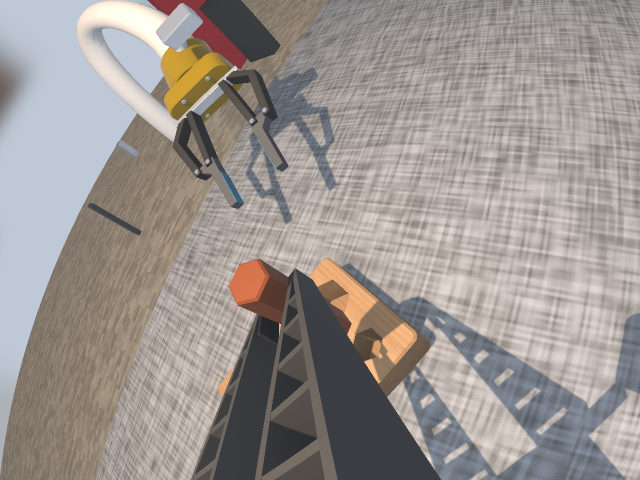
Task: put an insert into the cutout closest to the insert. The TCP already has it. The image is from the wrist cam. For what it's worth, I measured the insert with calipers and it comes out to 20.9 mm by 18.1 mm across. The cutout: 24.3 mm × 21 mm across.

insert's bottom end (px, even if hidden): (336, 327)
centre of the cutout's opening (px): (366, 344)
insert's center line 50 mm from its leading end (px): (292, 304)
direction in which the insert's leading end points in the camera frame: [0.46, 0.42, 0.78]
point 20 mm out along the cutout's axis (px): (352, 339)
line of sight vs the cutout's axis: 28°
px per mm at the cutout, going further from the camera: 1.3
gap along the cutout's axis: 39.2 mm
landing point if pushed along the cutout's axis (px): (364, 339)
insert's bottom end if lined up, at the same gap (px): (338, 332)
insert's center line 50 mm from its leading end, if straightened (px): (284, 302)
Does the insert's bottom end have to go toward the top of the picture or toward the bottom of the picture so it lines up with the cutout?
down
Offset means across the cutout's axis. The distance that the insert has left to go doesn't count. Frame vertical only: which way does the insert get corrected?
Toward the bottom
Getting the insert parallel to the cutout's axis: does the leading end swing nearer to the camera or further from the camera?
nearer
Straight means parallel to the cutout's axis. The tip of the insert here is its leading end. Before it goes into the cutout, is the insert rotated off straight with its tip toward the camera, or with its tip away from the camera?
It's rotated with its tip away from the camera.
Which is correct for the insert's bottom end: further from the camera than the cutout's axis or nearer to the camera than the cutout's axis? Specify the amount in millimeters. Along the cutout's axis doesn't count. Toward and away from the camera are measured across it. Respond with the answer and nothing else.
further, 2.7 mm
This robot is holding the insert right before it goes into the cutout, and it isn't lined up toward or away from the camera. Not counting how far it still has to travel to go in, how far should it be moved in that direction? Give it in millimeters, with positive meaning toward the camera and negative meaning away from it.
+2.7 mm
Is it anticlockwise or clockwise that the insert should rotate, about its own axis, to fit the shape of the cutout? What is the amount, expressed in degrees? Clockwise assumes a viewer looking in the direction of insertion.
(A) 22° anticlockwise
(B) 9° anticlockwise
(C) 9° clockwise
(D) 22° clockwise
B
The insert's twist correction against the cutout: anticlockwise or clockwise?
The twist correction is anticlockwise.
